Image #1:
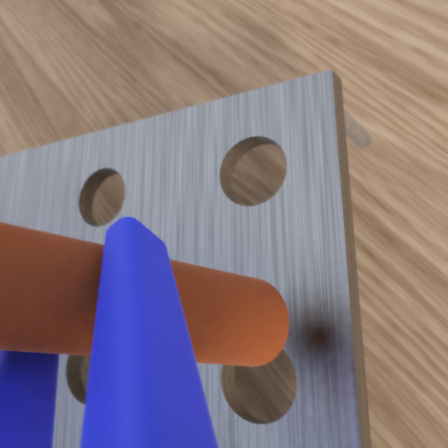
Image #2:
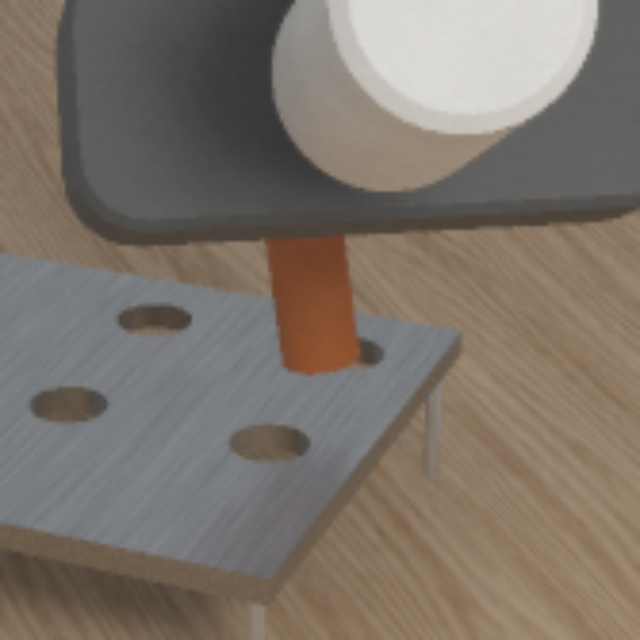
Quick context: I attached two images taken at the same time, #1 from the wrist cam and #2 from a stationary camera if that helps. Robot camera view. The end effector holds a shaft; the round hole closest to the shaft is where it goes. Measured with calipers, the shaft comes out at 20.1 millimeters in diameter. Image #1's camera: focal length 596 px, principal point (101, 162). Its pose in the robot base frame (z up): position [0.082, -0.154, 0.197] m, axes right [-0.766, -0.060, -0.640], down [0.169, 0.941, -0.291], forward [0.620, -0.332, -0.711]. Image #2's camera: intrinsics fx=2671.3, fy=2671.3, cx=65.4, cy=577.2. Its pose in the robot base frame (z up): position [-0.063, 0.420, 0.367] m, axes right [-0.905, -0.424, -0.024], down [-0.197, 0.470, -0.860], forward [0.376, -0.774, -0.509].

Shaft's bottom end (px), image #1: (251, 321)
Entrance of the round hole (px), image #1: (257, 379)
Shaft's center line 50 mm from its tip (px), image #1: (88, 297)
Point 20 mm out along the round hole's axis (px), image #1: (218, 376)
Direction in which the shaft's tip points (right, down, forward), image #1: [0.75, 0.25, 0.61]
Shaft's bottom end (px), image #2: (320, 358)
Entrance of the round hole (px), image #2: (269, 443)
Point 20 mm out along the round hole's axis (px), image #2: (271, 373)
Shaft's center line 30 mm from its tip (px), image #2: (306, 249)
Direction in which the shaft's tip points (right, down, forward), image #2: [0.17, 0.87, 0.46]
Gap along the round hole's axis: 20.3 mm
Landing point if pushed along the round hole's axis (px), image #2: (318, 428)
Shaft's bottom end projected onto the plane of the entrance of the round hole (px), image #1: (287, 329)

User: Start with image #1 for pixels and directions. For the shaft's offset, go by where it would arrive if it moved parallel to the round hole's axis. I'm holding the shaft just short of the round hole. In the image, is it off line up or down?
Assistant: up

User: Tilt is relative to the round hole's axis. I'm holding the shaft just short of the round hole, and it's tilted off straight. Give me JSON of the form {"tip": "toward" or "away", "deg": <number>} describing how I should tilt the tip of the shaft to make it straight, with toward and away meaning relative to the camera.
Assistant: {"tip": "away", "deg": 9}

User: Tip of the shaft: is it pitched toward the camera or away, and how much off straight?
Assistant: Toward, 9°

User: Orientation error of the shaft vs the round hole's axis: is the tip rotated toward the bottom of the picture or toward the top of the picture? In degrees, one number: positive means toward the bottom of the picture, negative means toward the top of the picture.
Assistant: -2

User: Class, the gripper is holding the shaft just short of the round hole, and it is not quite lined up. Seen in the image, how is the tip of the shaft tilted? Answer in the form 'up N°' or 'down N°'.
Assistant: up 2°

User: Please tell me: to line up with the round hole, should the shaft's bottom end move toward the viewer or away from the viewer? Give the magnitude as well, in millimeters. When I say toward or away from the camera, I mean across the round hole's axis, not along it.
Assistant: Away, 7.5 mm

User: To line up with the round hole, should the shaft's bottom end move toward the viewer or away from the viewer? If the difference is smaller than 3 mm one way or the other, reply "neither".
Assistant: Away

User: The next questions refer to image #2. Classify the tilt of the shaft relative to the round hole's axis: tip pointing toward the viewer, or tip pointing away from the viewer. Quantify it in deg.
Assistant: Toward, 2 deg

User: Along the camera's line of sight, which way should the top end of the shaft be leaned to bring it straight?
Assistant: Toward the camera
